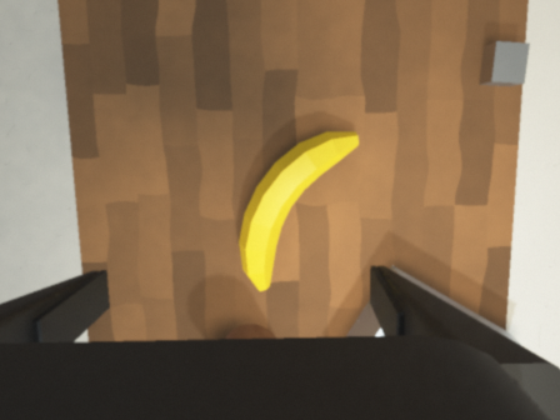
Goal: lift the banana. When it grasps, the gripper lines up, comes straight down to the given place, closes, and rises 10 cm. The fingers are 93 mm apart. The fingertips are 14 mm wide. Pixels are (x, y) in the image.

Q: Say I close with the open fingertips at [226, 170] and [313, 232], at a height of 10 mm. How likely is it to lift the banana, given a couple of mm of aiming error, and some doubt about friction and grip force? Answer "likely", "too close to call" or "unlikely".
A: likely
